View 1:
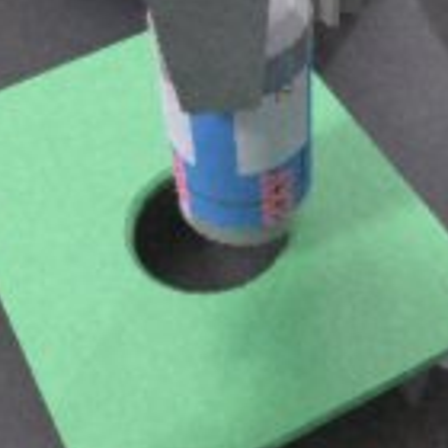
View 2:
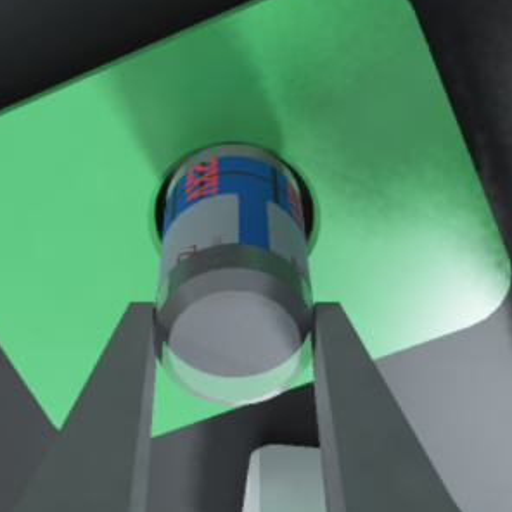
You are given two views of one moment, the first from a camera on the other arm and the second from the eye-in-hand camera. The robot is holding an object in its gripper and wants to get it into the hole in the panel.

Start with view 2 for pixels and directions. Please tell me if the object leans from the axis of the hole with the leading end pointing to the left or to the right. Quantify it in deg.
left, 1 deg
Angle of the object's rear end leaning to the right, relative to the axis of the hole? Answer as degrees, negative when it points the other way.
1
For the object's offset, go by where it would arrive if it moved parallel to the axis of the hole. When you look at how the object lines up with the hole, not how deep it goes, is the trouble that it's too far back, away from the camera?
No
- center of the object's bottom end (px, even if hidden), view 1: (246, 198)
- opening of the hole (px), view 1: (209, 222)
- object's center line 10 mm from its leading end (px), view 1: (242, 157)
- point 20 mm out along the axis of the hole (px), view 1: (194, 138)
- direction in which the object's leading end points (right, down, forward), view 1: [0.06, 0.60, 0.80]
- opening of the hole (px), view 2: (234, 220)
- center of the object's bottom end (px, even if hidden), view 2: (233, 200)
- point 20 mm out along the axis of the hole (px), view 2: (232, 286)
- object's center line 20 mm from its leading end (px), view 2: (234, 264)
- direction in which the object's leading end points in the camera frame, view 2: [0.00, -0.51, 0.86]
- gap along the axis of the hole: 0.50 cm
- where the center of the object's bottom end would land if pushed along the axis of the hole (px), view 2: (233, 185)
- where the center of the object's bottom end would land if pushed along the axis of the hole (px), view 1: (248, 218)
